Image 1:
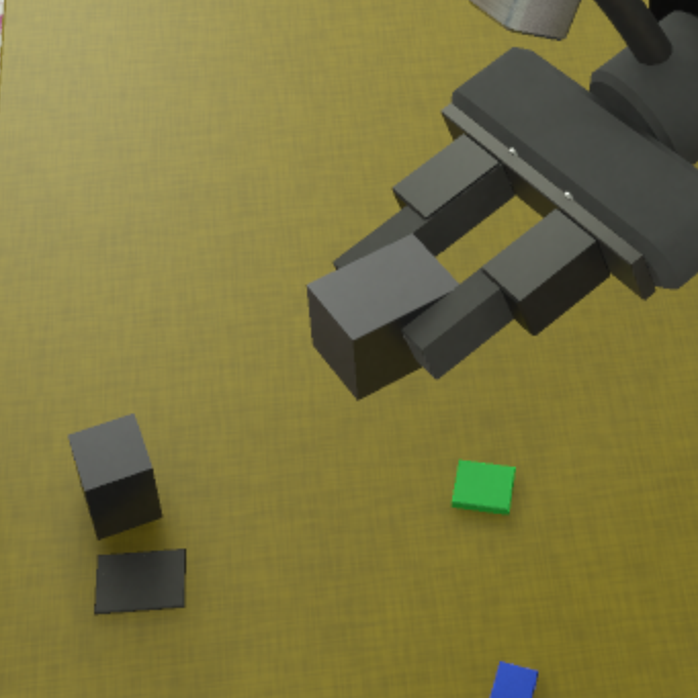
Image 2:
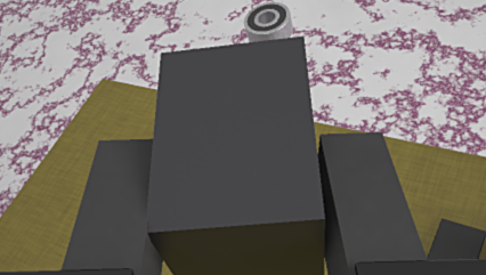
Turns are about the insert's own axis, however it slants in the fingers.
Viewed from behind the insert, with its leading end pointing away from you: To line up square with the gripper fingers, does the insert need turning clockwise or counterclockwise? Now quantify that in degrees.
Clockwise, 7°
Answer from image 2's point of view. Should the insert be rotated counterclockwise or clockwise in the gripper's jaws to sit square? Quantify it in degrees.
Clockwise, 7°
